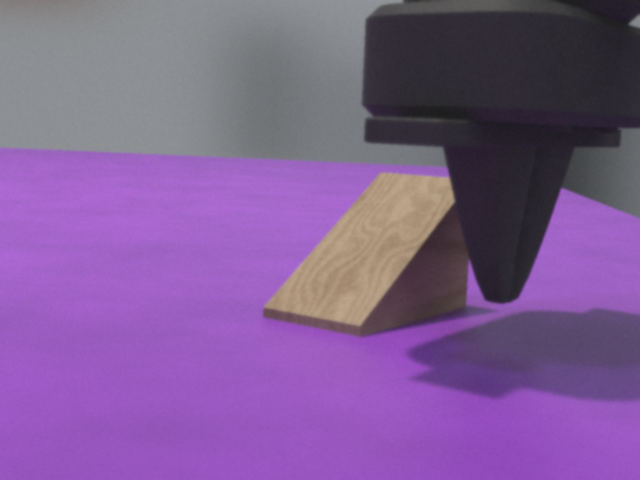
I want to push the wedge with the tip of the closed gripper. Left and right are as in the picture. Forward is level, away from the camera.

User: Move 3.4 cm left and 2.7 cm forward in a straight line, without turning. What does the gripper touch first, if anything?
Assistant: The wedge
